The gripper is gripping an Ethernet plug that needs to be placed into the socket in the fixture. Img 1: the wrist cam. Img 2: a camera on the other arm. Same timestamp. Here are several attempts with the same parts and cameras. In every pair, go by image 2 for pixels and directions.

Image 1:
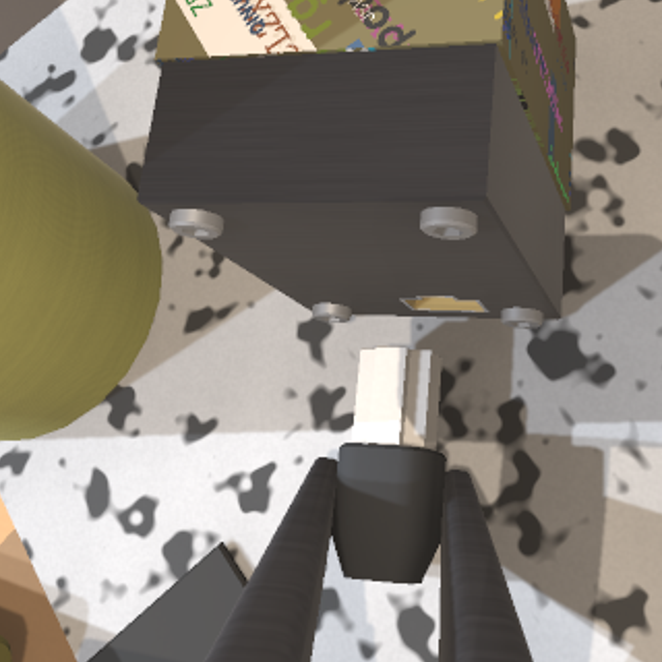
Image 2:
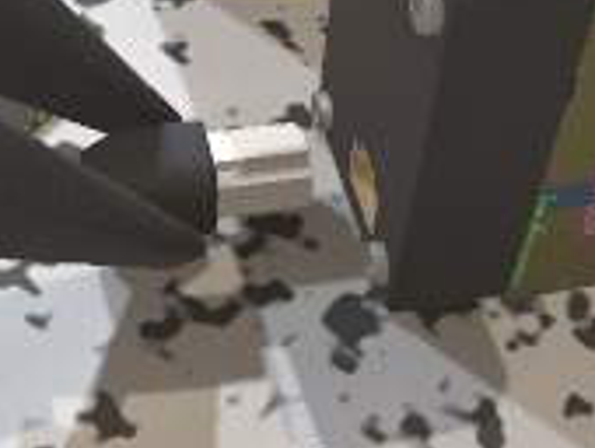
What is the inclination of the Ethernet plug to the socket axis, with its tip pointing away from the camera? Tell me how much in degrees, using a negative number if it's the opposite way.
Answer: 0
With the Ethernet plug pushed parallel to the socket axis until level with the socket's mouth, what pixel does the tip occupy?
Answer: (351, 157)

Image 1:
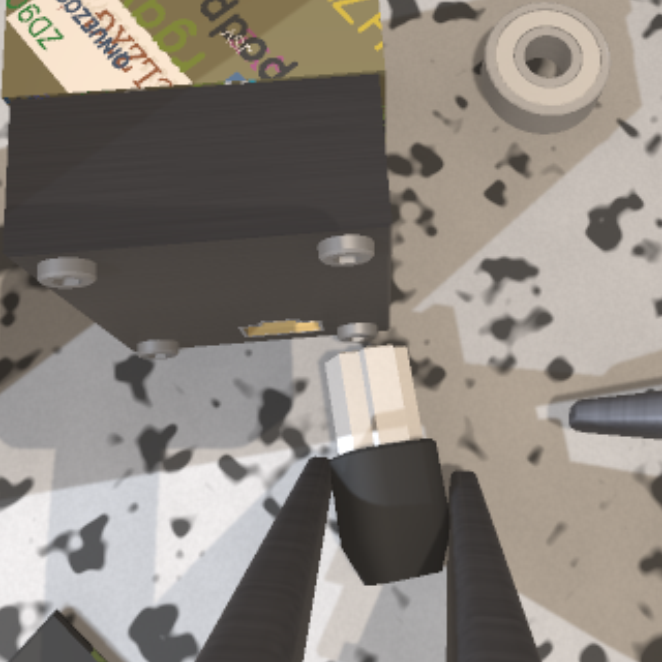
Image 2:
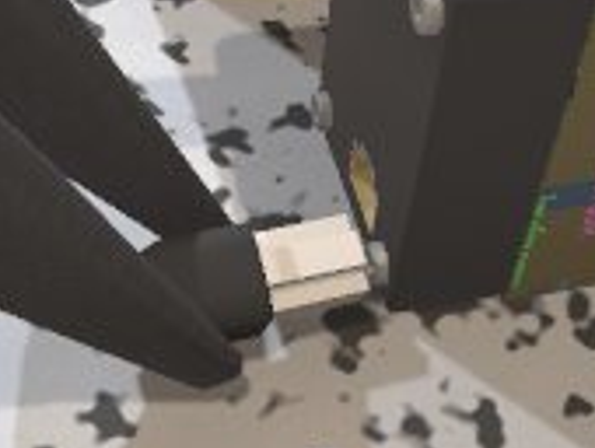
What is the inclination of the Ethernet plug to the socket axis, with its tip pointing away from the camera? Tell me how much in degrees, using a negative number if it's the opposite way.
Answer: 3
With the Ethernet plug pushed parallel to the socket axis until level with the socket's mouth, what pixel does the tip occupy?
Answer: (387, 252)
